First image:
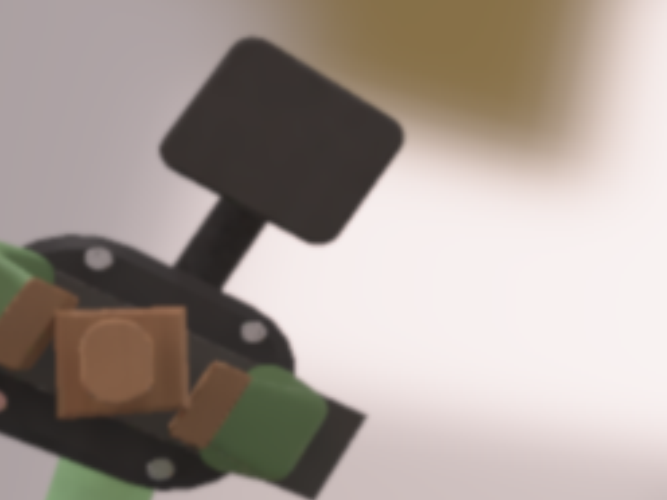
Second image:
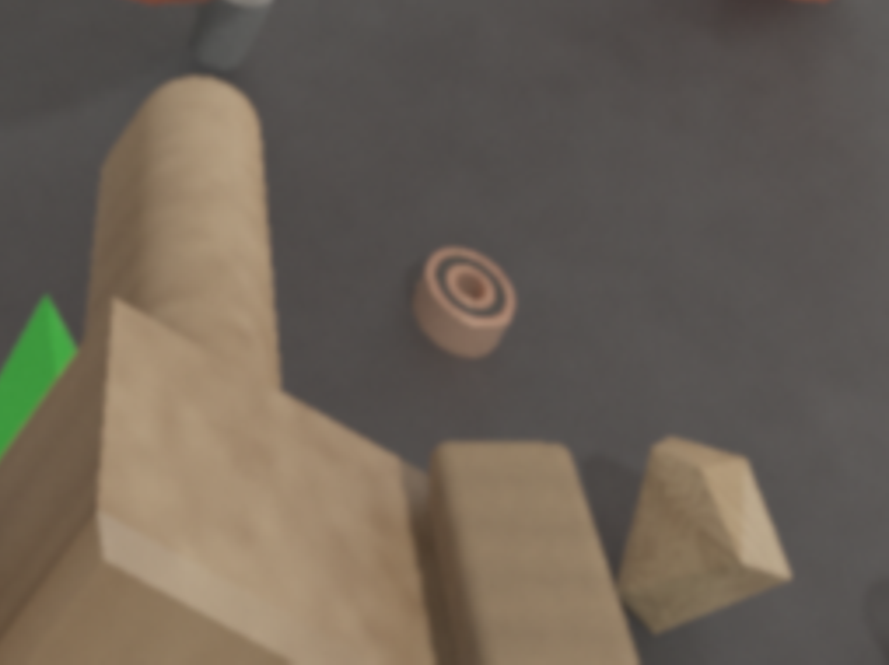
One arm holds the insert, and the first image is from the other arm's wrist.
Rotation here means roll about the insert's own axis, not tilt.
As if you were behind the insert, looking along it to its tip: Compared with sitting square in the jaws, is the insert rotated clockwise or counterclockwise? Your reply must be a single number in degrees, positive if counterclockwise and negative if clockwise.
-32
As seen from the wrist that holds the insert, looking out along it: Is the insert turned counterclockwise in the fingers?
No
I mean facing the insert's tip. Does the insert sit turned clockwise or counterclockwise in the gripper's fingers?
Counterclockwise
